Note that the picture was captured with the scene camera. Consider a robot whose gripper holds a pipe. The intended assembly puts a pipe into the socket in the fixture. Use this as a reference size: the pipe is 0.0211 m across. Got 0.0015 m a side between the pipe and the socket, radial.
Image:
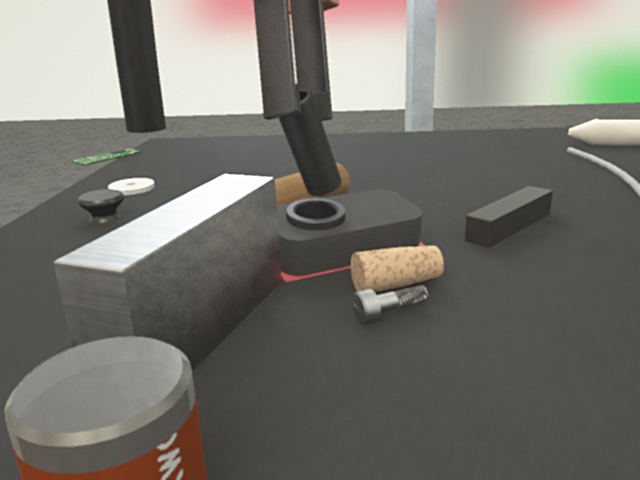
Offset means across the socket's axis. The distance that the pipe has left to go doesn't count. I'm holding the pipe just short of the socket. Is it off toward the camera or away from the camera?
It's off away from the camera.

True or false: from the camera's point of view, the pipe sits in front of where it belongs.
False

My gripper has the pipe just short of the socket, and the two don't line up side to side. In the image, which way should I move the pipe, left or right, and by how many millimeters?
Left, 4.7 mm

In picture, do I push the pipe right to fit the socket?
No

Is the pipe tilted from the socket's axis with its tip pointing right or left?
Right

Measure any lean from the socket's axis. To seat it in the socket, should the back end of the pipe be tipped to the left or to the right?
right

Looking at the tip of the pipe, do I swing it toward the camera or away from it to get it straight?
Toward

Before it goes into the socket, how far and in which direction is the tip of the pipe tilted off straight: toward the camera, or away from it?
9° away from the camera

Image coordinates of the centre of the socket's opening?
(315, 209)

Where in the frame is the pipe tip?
(324, 185)

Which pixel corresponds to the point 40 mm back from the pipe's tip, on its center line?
(301, 123)

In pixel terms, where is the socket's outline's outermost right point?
(336, 209)

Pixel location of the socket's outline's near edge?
(315, 218)

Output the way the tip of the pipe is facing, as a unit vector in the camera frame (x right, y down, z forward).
[0.30, 0.77, 0.57]

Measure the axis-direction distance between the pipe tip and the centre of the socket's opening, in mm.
11.9 mm

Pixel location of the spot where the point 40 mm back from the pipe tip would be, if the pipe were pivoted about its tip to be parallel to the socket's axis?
(325, 116)

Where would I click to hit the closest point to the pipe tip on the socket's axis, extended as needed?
(315, 190)

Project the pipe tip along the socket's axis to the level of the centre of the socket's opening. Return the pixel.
(324, 204)
